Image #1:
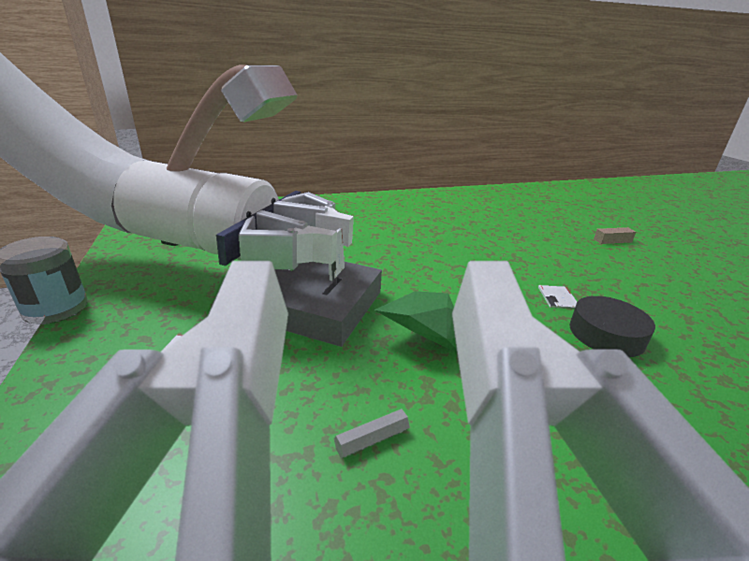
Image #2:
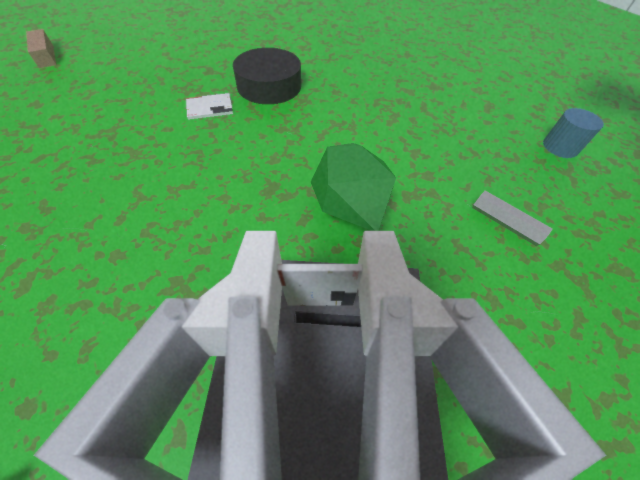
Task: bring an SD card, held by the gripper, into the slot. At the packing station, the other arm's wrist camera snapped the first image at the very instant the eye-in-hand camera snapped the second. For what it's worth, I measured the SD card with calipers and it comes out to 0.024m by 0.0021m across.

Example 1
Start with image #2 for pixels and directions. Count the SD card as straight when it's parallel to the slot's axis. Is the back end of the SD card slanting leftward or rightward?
It slants leftward.

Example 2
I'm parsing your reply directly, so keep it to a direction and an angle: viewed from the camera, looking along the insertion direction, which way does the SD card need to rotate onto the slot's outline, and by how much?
clockwise 3°

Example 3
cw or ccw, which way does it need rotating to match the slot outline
cw

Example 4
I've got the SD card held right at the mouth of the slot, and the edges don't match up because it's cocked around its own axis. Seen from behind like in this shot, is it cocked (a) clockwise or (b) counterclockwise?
b

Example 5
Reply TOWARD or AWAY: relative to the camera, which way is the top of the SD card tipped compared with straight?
TOWARD

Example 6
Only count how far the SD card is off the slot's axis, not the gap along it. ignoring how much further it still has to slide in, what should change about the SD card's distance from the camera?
make it closer

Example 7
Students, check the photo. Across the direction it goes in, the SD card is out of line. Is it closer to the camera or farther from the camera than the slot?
Farther

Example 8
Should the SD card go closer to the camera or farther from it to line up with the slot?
Closer

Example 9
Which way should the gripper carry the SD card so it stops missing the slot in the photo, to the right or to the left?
It should carry it to the right.

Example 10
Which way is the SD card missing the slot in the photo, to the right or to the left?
It's missing it to the left.
